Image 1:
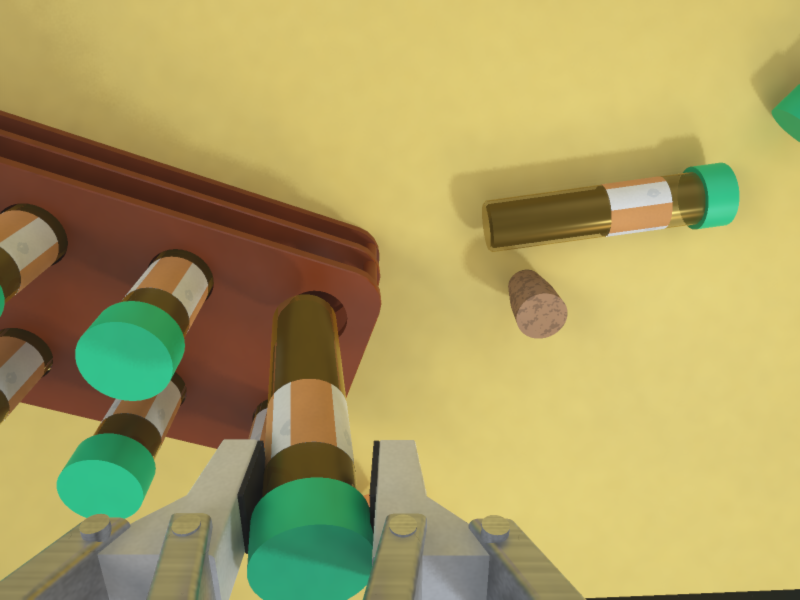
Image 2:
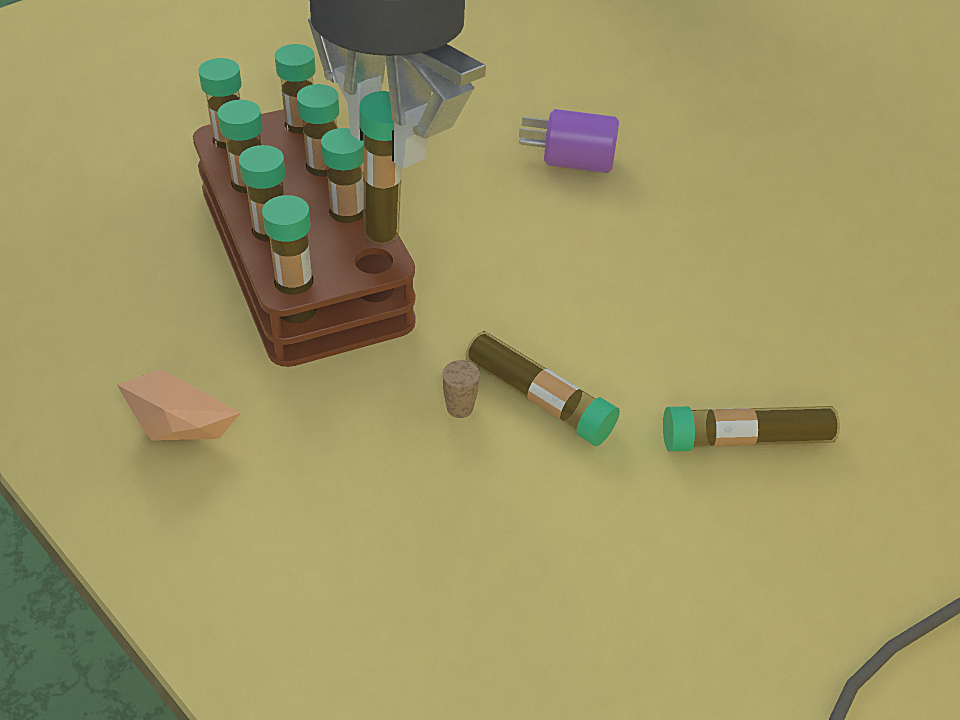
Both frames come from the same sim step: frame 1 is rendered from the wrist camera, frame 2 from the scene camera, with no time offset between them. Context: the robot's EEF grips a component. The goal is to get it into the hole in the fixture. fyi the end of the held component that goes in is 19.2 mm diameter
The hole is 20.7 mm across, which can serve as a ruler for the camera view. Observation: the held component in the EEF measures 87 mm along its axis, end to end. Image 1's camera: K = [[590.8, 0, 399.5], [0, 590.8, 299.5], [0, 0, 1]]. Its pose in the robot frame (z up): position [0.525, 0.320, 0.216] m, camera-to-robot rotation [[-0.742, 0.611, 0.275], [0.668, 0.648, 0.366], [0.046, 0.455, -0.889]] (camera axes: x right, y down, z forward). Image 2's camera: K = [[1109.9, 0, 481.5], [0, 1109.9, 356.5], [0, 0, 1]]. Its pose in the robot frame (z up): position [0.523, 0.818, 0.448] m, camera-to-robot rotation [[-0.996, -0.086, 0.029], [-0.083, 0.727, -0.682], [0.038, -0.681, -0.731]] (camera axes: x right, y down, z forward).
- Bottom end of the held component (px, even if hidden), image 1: (304, 320)
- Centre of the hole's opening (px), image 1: (316, 318)
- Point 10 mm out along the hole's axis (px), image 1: (313, 333)
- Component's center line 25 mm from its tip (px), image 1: (306, 368)
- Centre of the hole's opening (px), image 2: (373, 260)
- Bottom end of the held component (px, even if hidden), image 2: (381, 233)
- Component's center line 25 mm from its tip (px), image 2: (381, 200)
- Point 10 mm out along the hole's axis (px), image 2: (373, 246)
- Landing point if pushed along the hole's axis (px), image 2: (382, 253)
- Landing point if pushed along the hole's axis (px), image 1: (308, 299)
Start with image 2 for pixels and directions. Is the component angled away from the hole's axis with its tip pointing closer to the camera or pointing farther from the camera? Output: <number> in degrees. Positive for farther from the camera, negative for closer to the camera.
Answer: +6
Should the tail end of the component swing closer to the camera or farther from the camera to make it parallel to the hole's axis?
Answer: Farther
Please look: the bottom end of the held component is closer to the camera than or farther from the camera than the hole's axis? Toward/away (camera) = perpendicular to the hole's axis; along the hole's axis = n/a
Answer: Farther
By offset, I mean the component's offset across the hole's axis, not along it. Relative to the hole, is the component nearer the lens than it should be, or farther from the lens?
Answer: Farther
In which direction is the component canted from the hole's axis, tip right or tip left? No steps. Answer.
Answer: Left
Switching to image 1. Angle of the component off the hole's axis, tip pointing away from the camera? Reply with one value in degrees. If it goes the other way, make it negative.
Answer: -1
